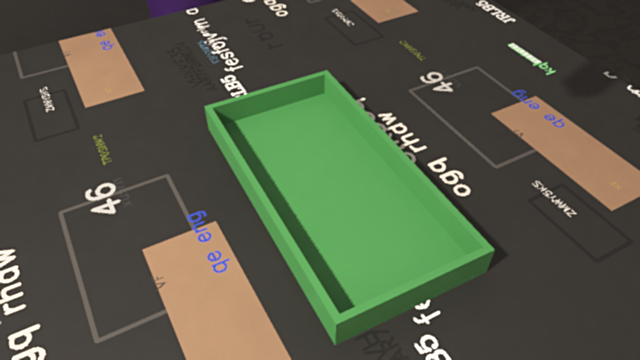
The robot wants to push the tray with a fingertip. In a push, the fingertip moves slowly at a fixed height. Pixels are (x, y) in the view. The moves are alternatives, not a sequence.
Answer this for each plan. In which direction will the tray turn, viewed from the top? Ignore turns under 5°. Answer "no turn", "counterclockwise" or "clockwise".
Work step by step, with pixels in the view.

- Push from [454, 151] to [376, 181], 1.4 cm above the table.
Center of mass: [330, 185]
Looking along the push, its line passes 1.7 cm left of the center of mass.
Pushing on the left turns it clockwise.
Answer: clockwise

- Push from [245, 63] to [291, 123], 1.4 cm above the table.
Center of mass: [330, 185]
The line of the push goes through the center of mass.
That leaves almost no lever to turn it.
Answer: no turn

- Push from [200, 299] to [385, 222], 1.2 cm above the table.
Center of mass: [330, 185]
Looking along the push, its line passes 4.5 cm right of the center of mass.
Pushing on the right turns it counterclockwise.
Answer: counterclockwise
